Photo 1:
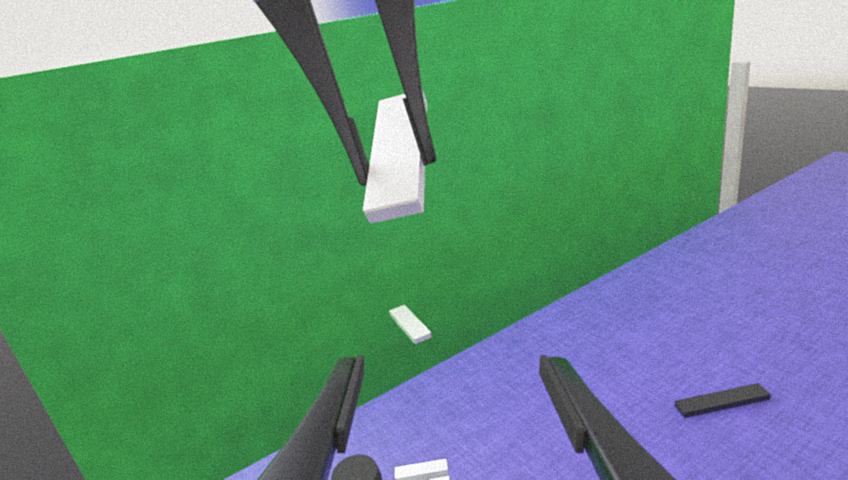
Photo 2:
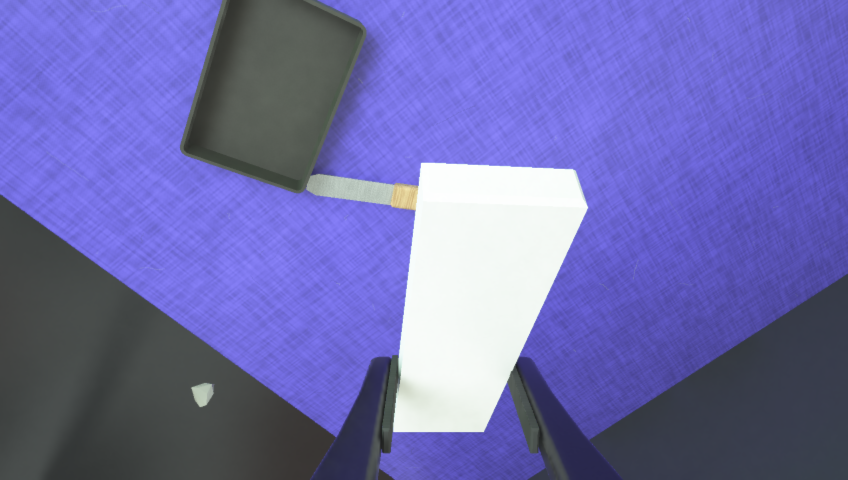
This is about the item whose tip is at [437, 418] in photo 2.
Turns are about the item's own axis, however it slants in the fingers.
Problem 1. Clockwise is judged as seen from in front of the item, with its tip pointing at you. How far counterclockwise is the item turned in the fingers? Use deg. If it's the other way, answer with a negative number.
-2
